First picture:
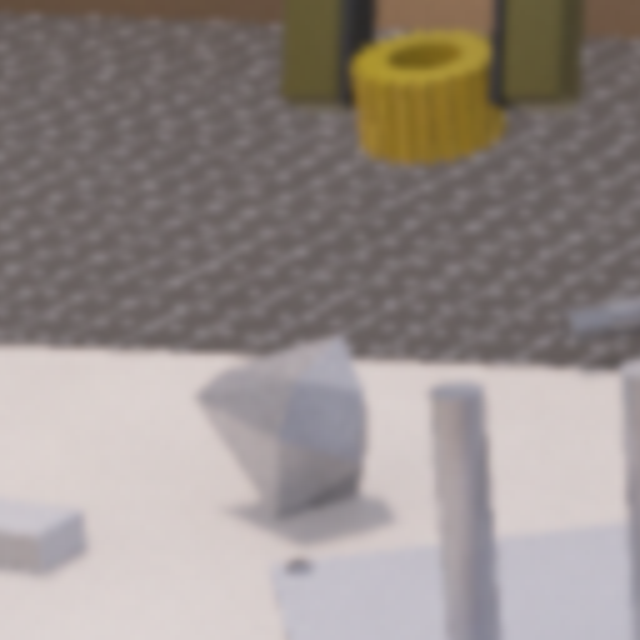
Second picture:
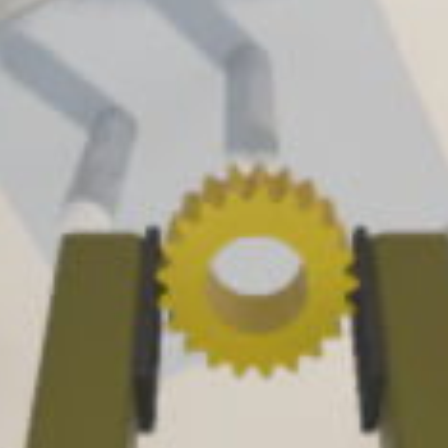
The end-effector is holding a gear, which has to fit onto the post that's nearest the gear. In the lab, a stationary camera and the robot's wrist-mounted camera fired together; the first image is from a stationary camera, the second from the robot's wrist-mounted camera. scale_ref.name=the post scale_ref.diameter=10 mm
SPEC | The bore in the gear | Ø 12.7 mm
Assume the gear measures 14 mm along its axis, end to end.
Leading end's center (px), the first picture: (434, 136)
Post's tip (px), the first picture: (456, 389)
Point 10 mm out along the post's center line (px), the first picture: (452, 334)
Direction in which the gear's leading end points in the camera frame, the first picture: [0.12, 0.84, 0.53]
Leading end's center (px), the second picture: (255, 251)
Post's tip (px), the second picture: (251, 149)
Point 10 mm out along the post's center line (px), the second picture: (252, 170)
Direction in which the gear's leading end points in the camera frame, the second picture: [0.01, -0.26, 0.97]
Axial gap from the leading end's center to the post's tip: 45 mm
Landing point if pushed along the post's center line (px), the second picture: (251, 135)
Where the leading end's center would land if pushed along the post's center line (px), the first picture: (452, 394)
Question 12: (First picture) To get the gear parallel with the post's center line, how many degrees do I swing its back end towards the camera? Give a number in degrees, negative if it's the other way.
-8.5
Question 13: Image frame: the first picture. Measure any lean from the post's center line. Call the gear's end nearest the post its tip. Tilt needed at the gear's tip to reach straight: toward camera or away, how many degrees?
Toward, 8.5°
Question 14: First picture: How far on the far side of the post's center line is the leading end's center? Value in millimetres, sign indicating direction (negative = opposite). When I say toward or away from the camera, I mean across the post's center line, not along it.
-2
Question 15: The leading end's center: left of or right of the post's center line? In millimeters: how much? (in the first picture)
Left, 1 mm
